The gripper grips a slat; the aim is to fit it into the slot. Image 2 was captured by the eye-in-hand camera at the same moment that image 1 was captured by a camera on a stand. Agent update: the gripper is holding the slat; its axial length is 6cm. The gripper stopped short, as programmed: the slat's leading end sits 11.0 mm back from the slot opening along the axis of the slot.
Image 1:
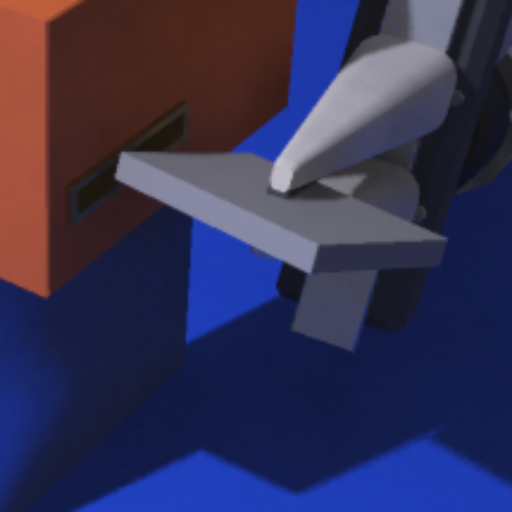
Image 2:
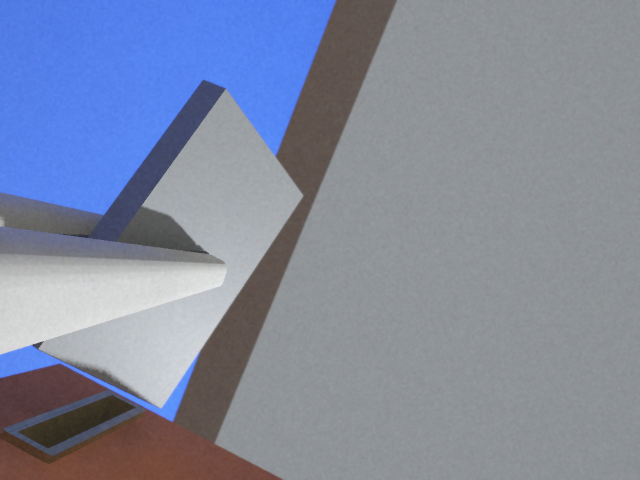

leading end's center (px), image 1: (184, 165)
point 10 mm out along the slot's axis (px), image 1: (167, 176)
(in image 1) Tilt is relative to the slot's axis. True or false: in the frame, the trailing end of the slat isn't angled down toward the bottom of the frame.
False
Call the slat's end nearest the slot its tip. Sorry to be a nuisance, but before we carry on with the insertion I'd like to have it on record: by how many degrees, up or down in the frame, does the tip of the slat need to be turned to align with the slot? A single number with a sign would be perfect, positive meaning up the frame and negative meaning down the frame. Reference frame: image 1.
-3°
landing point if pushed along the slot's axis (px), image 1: (145, 150)
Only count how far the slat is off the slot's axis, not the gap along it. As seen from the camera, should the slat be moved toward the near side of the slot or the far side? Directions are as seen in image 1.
near
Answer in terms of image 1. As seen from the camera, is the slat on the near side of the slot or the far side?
far
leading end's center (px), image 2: (96, 375)
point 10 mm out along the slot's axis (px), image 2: (104, 375)
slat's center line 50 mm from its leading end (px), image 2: (232, 180)
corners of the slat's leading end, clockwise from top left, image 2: (16, 334), (142, 395), (160, 409), (37, 349)
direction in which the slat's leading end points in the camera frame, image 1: [-0.61, -0.37, 0.70]
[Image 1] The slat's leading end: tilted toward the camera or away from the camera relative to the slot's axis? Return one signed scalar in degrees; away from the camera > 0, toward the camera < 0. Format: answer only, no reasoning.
15
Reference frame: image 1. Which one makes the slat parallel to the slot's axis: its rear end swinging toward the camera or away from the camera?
away
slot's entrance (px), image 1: (132, 162)
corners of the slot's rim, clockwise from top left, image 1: (77, 191), (184, 111), (183, 135), (76, 216)
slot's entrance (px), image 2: (84, 418)
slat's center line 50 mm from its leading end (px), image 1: (344, 238)
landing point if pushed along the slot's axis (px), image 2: (74, 424)
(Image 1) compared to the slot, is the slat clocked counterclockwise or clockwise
clockwise
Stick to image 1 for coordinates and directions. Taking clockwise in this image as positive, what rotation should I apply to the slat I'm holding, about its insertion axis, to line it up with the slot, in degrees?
-22°
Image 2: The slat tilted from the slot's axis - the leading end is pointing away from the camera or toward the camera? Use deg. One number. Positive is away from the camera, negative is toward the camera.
-11
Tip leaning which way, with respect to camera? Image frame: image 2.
Toward the camera.
